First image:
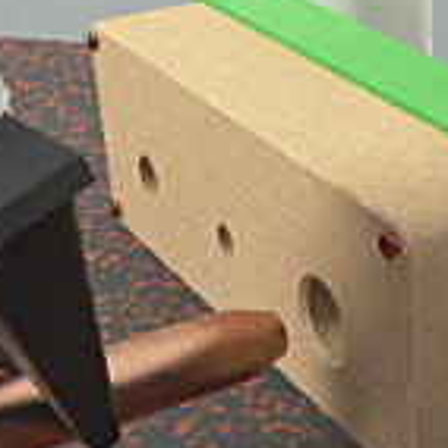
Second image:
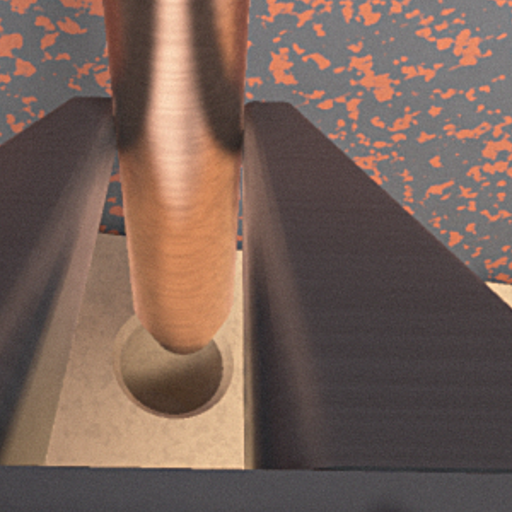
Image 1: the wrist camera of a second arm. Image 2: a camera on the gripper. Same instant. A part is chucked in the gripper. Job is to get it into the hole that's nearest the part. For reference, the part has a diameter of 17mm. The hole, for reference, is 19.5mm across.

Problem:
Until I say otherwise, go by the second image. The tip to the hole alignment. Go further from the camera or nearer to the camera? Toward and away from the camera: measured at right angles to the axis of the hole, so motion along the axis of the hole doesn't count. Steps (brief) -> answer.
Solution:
The second image: tip at [184, 323], hole at [173, 358]
The first image: tip at [273, 334], hole at [321, 321]
Let g be the gap along the axis, d the offset away from the second image's camera, and s the offset to the right in the second image
s ≈ 0.0 mm
In the second image it looks 6.0 mm out along the axis: 0.53 g + 0.85 d = 6.0
In the first image it looks 11.3 mm out along the axis: 0.92 g + 0.28 d + 0.29 s = 11.3
Solving: g = 12.5 mm, d = -0.7 mm
=> Further

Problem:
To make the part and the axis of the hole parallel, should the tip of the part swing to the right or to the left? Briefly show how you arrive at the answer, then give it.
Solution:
Tip at [184, 323]
50 mm back along its center line: [180, 149]
If it were straight, that would be at [243, 125]
The difference has a component of 52.8 px to the left
At about 7.12 px/mm, that's 52.8 / 7.12 = 7.4 mm
Its tail end leans asin(7.4 / 50) = 9° that way, so its tip points to the right
=> Left

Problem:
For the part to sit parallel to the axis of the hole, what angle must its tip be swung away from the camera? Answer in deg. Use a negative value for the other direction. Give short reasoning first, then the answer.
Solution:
Tip at [184, 323]
50 mm back along its center line: [180, 149]
If it were straight, that would be at [243, 125]
The difference has a component of 36.2 px nearer to the camera
At about 5.11 px/mm, that's 36.2 / 5.11 = 7.1 mm
Its tail end leans asin(7.1 / 50) = 8° that way, so its tip points further from the camera
=> -8
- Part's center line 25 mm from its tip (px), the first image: [180, 363]
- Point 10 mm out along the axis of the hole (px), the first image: [283, 333]
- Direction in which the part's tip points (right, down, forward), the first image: [0.75, -0.25, 0.62]
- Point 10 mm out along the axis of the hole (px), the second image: [182, 327]
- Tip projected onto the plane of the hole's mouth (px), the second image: [172, 362]
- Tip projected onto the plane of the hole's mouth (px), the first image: [321, 318]

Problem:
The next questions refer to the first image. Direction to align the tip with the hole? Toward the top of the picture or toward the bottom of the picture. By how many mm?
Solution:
0.6 mm down
